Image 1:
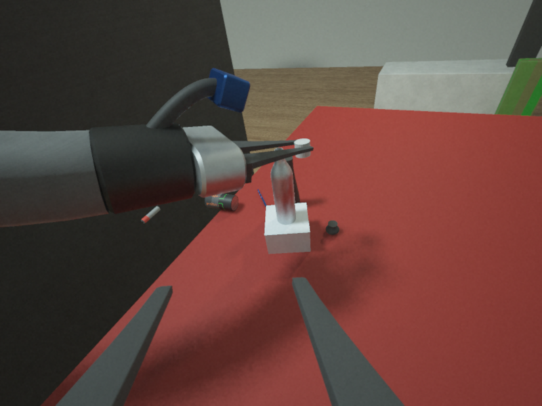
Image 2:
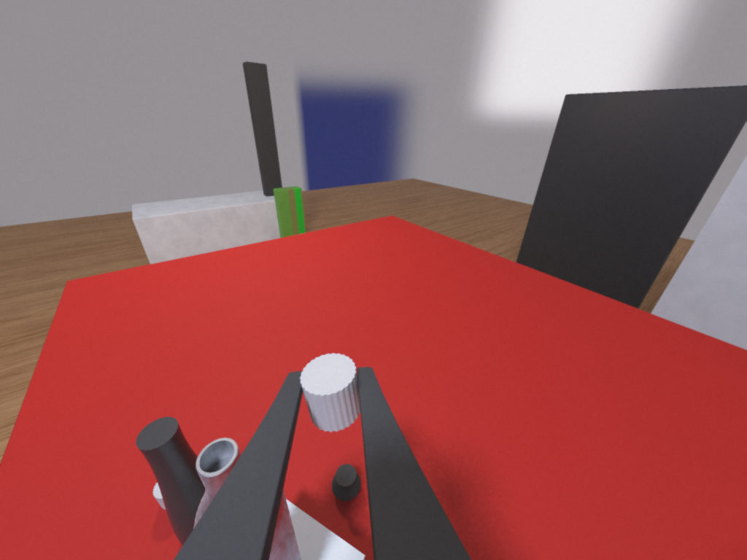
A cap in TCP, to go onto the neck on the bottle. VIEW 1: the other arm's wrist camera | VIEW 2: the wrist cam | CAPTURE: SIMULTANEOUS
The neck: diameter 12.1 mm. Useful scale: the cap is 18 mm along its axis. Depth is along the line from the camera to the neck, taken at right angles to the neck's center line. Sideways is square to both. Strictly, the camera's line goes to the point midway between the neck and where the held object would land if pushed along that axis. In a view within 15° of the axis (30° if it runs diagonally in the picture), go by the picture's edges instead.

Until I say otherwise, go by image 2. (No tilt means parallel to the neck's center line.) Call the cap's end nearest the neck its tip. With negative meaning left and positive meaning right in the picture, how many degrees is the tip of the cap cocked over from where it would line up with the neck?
4.9°
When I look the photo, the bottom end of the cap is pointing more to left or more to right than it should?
right
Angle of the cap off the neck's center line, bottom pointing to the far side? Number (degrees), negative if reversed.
-4.2
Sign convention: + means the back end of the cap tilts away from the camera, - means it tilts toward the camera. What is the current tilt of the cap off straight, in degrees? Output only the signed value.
+4.2
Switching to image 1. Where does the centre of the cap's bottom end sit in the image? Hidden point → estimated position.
(303, 155)
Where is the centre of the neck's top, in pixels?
(278, 149)
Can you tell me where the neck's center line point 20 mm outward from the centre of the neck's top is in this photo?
(277, 135)
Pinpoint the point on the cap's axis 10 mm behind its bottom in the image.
(302, 147)
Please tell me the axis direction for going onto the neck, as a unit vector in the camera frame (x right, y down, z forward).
[0.12, 0.76, 0.64]
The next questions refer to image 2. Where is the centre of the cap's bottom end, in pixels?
(335, 407)
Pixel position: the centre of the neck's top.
(217, 455)
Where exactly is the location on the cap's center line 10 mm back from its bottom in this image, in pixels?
(331, 388)
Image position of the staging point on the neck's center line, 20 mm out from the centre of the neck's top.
(199, 415)
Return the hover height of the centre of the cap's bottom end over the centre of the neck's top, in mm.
2 mm
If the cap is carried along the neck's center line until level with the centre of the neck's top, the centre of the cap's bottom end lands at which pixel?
(336, 411)
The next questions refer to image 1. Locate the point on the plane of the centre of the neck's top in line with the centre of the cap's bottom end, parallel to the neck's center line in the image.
(303, 156)
